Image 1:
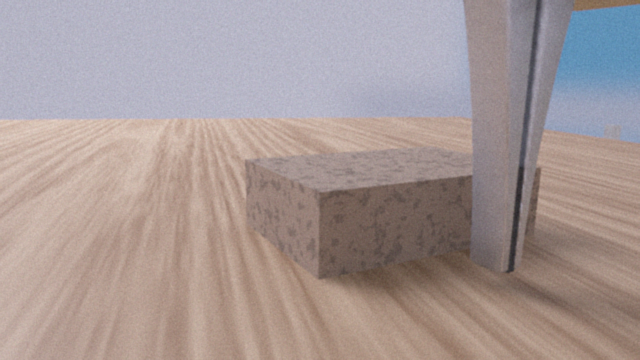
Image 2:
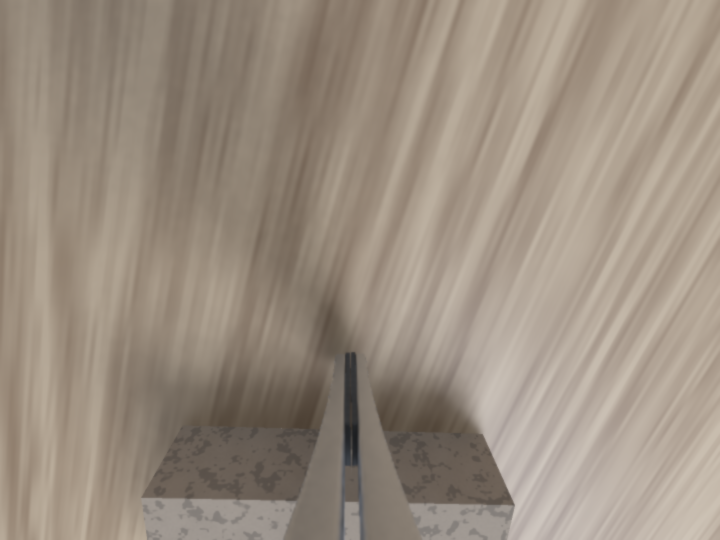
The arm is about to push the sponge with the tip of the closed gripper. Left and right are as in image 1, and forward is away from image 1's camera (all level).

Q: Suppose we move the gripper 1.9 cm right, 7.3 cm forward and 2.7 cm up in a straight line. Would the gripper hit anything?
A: Yes.
